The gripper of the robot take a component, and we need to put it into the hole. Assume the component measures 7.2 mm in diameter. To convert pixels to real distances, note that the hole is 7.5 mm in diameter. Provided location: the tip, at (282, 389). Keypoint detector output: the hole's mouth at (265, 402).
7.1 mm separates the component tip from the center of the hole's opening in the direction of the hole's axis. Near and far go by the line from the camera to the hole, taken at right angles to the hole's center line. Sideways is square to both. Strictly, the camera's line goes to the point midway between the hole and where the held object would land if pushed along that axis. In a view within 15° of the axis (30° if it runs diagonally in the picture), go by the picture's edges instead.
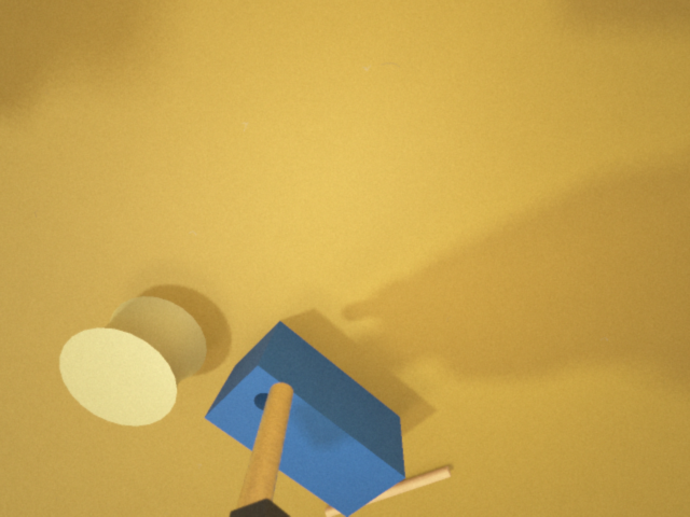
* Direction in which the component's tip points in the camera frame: [0.00, -0.38, 0.92]
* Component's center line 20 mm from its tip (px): (268, 447)
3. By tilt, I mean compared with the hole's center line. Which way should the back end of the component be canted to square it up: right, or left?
It should be canted left.
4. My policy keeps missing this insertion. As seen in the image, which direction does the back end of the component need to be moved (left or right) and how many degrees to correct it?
Left, 4 degrees
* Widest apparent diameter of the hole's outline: 23 px
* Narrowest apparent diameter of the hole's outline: 17 px
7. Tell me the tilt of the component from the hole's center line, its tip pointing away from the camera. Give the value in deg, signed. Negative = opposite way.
0
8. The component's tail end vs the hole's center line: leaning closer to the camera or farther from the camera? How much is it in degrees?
0°
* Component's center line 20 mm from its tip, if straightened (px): (262, 445)
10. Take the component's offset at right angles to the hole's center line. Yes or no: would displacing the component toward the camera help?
No
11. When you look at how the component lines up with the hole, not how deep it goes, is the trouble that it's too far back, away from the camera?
No
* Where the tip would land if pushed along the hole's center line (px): (287, 374)
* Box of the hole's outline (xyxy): [254, 392, 276, 410]
